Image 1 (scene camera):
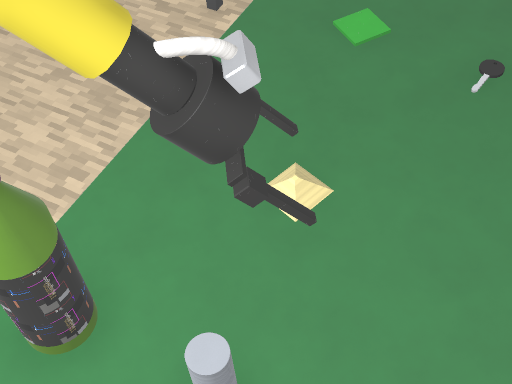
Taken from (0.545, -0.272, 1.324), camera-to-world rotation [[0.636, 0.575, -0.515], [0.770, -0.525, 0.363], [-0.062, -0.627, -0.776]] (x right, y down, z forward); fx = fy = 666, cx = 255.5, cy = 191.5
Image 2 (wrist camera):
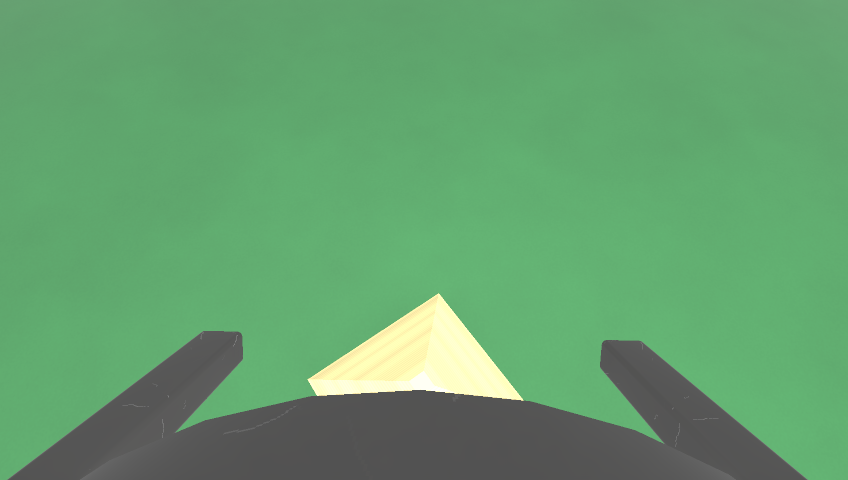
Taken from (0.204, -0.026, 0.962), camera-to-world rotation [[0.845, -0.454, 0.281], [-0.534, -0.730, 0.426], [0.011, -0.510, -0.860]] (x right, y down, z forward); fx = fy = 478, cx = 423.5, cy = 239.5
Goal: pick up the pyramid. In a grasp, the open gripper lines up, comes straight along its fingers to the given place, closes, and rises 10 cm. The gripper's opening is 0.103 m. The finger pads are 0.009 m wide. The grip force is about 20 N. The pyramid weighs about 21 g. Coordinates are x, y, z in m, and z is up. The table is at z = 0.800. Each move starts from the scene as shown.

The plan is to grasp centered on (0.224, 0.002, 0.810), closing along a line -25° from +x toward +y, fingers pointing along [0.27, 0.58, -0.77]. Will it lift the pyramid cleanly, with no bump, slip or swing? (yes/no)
no

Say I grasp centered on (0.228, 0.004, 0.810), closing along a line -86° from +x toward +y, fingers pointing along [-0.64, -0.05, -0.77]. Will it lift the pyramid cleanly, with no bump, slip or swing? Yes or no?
No

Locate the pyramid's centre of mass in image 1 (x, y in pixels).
(295, 187)
